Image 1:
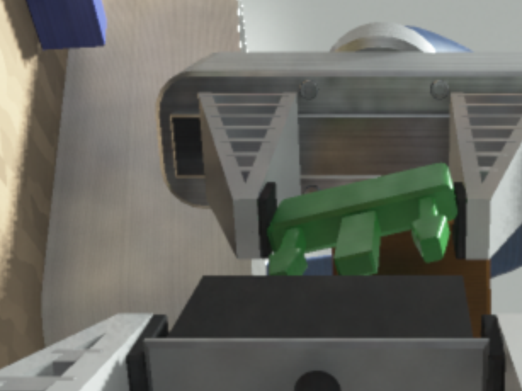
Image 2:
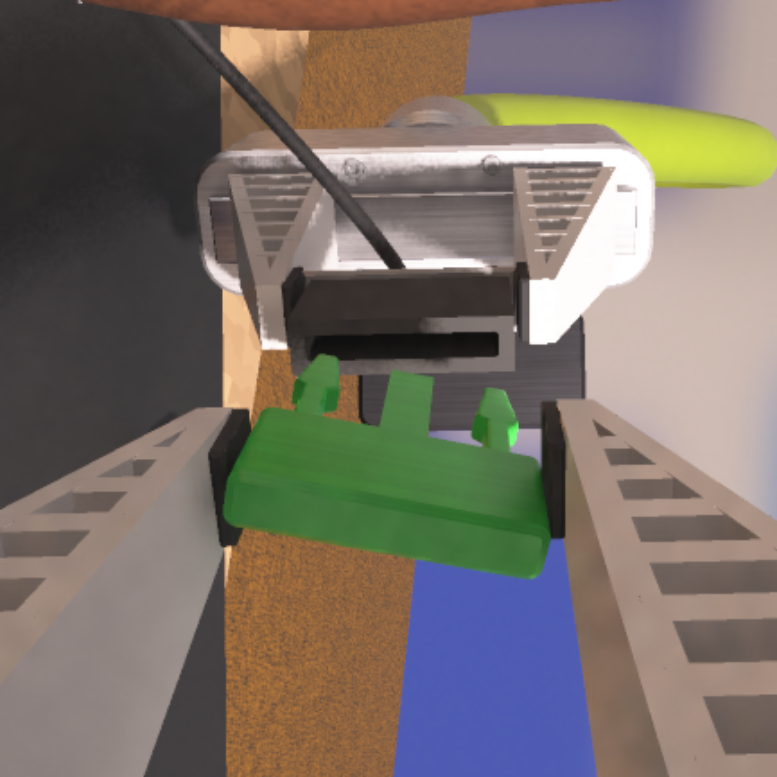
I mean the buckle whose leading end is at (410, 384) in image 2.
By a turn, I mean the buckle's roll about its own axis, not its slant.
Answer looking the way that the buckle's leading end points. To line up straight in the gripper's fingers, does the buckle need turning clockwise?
No
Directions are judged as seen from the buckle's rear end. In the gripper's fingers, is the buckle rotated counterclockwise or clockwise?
Clockwise
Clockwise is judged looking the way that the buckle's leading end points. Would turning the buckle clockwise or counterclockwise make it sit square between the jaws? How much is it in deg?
Counterclockwise, 13 deg
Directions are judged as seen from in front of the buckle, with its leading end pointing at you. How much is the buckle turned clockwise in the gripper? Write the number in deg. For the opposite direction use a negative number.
-13
